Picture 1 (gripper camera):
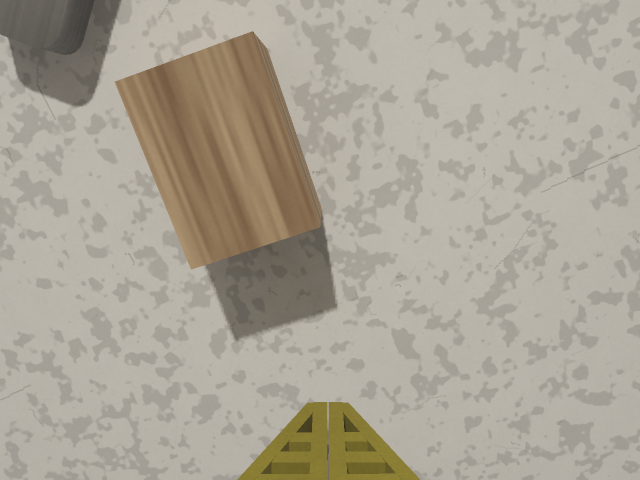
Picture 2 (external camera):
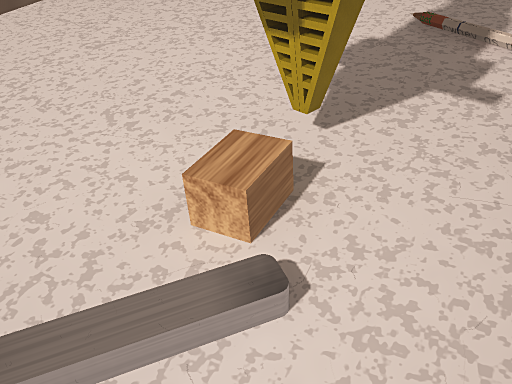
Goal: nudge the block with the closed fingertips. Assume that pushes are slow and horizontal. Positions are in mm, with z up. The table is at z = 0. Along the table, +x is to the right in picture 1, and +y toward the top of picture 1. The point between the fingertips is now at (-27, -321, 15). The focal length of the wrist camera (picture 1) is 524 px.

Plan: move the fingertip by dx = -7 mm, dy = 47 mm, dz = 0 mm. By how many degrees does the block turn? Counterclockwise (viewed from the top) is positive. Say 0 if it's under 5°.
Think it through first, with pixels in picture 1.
The push goes from (328, 420) to (295, 210).
In picture 1, it goes mostly up.
The center of mass is at (231, 152).
The push's line passes right of the center of mass.
Pushing up, right of the center of mass, turns it counterclockwise.
Answer: 8
